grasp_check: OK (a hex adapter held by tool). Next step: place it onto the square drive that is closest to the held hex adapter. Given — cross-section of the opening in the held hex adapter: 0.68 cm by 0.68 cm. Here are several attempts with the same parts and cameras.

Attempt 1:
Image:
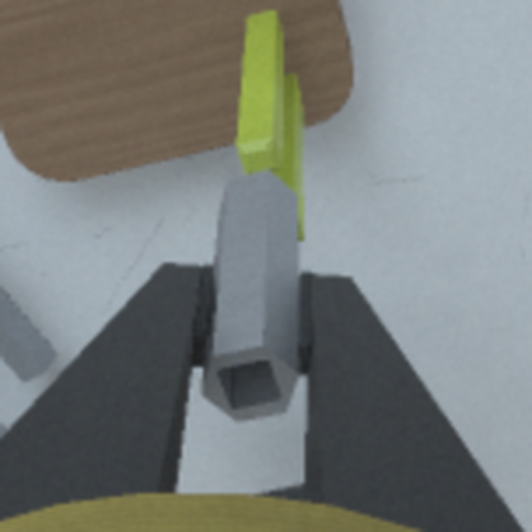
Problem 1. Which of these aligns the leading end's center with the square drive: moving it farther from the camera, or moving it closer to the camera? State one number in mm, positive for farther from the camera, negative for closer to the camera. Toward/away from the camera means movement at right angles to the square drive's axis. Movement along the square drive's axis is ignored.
0
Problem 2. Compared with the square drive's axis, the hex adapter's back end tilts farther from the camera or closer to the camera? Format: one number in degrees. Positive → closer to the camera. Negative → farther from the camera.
0
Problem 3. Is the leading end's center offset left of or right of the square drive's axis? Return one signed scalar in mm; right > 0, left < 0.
0
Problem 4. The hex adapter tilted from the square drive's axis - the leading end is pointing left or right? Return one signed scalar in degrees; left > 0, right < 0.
0
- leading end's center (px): (258, 203)
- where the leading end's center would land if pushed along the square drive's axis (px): (259, 161)
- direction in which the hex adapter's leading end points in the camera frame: [0.01, -0.51, 0.86]

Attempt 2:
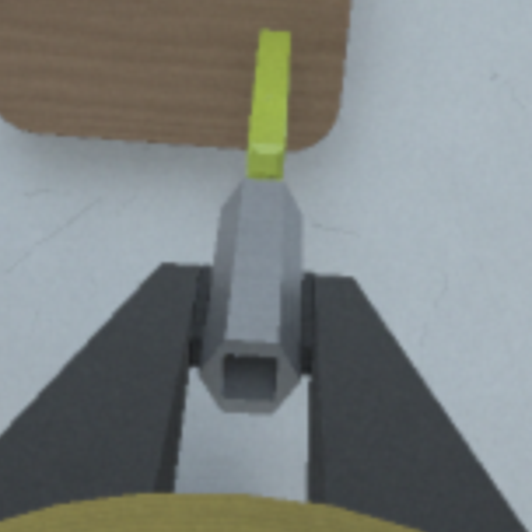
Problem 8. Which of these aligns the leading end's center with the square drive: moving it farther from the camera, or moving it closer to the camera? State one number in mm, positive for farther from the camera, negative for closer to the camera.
0
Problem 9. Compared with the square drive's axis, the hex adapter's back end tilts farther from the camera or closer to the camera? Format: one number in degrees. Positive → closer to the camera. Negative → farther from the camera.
0
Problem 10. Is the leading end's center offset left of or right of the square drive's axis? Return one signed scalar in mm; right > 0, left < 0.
0
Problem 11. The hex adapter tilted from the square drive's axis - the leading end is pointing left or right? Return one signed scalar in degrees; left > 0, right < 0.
0
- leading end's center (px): (261, 210)
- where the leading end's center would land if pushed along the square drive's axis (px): (265, 163)
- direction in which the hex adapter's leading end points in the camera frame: [0.02, -0.46, 0.89]

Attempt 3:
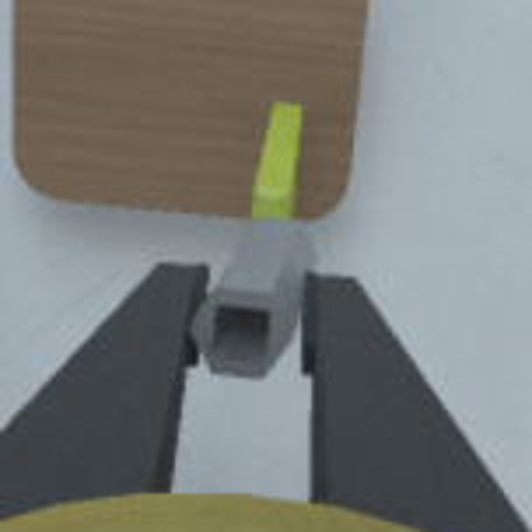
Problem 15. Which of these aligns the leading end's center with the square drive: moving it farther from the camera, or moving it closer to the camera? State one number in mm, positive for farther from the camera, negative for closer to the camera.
2
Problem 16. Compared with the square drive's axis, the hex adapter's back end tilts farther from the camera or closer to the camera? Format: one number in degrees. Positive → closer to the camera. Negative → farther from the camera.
9
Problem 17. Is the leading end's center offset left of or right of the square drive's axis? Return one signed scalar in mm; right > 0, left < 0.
3
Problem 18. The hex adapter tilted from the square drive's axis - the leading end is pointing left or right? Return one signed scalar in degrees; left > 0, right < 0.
-4
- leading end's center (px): (278, 252)
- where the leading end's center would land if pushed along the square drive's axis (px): (286, 197)
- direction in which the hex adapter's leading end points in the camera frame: [0.10, -0.17, 0.98]

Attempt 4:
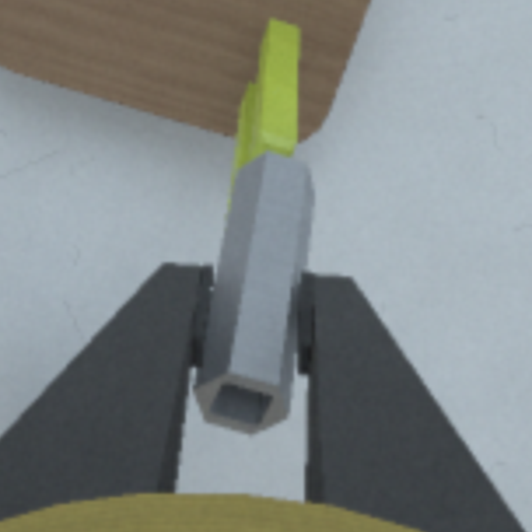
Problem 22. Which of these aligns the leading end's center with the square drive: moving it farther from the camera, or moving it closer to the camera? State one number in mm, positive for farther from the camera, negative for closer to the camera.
1
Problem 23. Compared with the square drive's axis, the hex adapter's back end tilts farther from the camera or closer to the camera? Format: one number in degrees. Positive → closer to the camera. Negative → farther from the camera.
-14
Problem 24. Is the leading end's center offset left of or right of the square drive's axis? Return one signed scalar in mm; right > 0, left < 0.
1
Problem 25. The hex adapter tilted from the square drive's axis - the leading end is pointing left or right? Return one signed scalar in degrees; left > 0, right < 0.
-4
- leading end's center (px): (276, 181)
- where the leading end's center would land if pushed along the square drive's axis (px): (278, 149)
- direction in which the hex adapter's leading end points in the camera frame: [0.10, -0.66, 0.75]

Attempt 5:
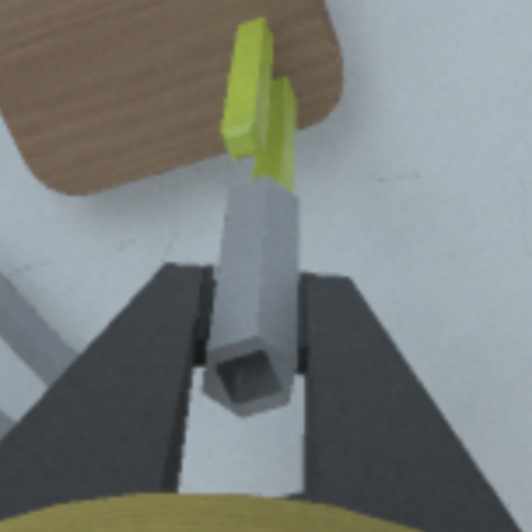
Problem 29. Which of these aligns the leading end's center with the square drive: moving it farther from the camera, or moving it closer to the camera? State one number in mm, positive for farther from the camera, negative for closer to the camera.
2
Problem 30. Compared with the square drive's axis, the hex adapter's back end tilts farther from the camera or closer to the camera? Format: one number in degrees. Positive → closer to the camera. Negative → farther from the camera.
0
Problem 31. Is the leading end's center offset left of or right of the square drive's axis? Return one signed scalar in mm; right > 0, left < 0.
4
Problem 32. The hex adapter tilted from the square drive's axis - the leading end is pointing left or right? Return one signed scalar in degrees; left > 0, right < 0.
0
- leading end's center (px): (261, 210)
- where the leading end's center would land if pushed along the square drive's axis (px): (267, 135)
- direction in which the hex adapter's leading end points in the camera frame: [0.02, -0.46, 0.89]
